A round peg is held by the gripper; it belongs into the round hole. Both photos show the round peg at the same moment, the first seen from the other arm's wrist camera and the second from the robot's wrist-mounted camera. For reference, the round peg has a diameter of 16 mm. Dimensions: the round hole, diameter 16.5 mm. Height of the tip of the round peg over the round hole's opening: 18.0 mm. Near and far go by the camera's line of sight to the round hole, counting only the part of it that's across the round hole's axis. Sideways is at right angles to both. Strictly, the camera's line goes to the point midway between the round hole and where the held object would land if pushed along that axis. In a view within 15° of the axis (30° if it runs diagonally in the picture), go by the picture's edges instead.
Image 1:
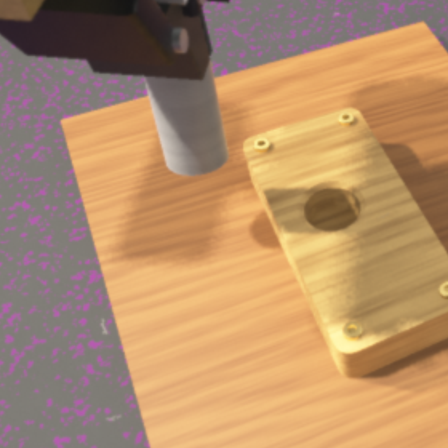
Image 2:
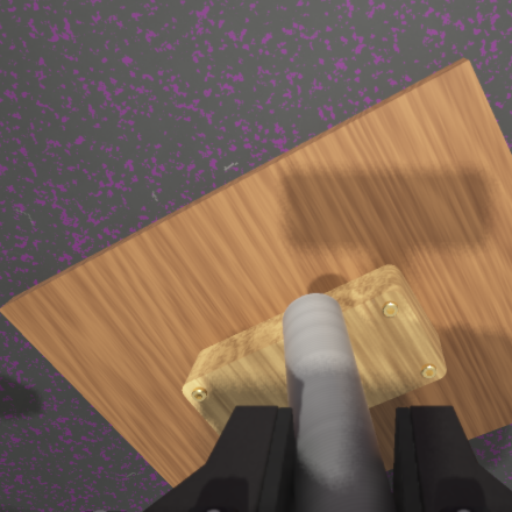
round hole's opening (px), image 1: x=331, y=205
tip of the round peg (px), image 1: x=197, y=158
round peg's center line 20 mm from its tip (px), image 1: x=183, y=93
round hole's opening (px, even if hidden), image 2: x=321, y=368
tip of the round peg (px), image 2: x=312, y=319
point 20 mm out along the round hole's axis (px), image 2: x=315, y=422
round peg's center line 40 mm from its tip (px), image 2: x=337, y=464
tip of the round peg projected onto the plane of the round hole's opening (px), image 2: x=319, y=279
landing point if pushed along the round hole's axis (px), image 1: x=212, y=200
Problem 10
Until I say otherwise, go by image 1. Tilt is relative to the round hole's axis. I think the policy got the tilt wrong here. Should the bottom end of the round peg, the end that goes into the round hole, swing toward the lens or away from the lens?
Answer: away
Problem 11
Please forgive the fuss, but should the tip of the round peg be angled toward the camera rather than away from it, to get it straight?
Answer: No
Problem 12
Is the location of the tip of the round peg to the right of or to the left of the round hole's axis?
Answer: left
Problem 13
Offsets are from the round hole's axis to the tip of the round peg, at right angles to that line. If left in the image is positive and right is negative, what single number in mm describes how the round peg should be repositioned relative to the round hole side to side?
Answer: -32 mm
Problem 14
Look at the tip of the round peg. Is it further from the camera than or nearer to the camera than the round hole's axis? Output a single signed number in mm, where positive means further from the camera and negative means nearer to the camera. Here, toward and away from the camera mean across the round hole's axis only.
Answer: 12
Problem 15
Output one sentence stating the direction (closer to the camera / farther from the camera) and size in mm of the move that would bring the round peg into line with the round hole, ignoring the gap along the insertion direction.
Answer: Move it 12 mm closer to the camera.
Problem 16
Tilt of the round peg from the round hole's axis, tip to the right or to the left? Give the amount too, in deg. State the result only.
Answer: left, 4°
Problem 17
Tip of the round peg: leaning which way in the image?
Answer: Left
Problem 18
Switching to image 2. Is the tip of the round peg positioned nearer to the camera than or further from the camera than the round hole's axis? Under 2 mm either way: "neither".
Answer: nearer
